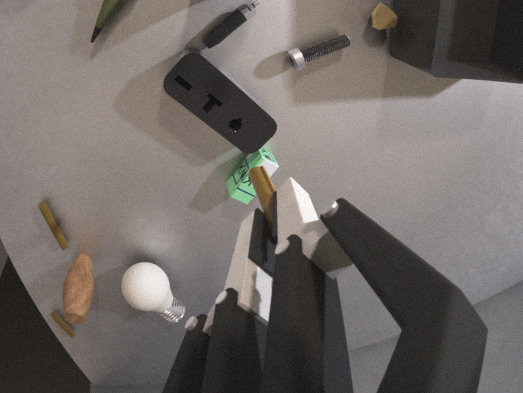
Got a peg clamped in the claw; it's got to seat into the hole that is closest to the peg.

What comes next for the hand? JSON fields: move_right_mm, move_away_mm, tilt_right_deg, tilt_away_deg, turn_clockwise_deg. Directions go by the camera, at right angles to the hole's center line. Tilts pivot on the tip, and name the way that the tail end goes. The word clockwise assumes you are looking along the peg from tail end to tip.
{"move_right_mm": 0.1, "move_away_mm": 0.0, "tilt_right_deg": 0, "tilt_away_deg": 0, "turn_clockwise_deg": 0}
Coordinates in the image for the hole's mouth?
(235, 125)
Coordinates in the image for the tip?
(256, 173)
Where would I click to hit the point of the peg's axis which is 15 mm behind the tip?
(263, 190)
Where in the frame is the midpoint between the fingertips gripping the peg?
(274, 208)
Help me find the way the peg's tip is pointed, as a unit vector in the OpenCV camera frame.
[-0.28, -0.59, 0.76]
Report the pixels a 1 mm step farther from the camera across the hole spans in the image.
1.3
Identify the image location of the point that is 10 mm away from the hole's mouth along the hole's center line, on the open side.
(238, 131)
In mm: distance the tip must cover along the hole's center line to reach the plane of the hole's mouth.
60.6 mm
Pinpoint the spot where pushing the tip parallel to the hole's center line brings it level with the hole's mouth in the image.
(235, 125)
